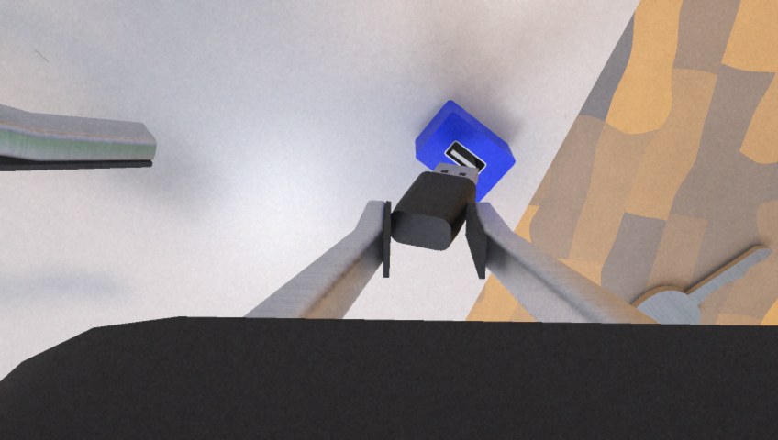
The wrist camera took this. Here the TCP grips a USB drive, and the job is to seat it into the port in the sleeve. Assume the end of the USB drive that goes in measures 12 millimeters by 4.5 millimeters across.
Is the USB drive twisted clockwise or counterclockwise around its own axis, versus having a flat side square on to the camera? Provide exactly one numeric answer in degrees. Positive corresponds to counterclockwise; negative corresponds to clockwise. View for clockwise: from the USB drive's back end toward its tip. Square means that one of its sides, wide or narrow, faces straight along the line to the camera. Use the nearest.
+27
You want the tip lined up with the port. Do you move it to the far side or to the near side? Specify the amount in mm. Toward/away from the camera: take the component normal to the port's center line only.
1.9 mm to the far side
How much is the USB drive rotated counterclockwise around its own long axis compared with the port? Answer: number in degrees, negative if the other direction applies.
+37
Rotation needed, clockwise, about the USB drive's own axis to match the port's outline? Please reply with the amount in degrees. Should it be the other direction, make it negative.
+37
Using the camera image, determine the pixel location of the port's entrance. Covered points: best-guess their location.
(465, 159)
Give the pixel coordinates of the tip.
(458, 171)
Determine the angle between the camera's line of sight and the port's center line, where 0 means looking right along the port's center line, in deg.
21
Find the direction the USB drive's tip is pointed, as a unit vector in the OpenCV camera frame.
[0.36, -0.47, 0.81]
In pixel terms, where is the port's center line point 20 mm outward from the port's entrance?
(471, 183)
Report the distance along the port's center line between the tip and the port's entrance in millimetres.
13.6 mm
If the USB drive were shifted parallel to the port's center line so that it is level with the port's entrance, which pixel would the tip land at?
(455, 155)
